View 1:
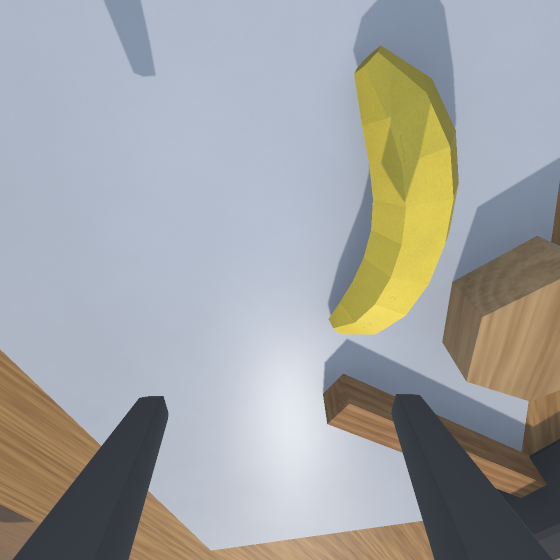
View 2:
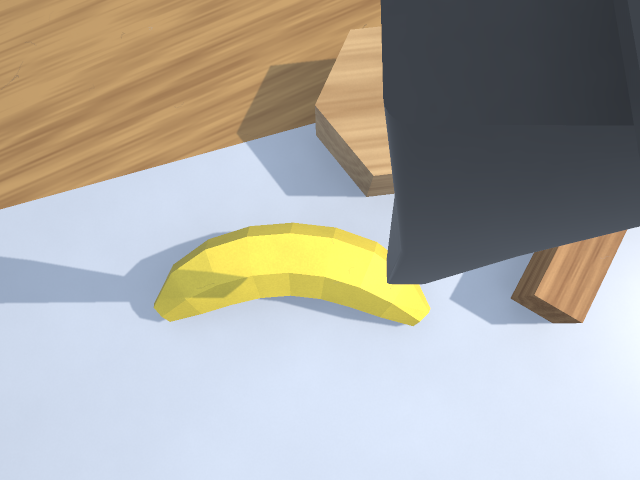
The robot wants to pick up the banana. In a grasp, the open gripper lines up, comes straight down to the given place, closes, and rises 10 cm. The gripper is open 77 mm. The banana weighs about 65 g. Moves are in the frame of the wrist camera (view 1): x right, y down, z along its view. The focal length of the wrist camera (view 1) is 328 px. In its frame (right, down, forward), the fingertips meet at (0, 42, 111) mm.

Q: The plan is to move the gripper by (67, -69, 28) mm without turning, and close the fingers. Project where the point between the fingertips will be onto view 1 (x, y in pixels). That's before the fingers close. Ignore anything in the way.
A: (437, 215)

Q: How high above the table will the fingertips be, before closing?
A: 10 mm

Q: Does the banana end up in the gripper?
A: Yes

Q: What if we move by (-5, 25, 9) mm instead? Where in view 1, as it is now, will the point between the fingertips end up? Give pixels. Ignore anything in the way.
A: (267, 463)

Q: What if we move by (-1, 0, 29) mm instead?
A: (278, 378)

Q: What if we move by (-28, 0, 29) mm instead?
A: (213, 378)

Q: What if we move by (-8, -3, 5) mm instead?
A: (258, 391)
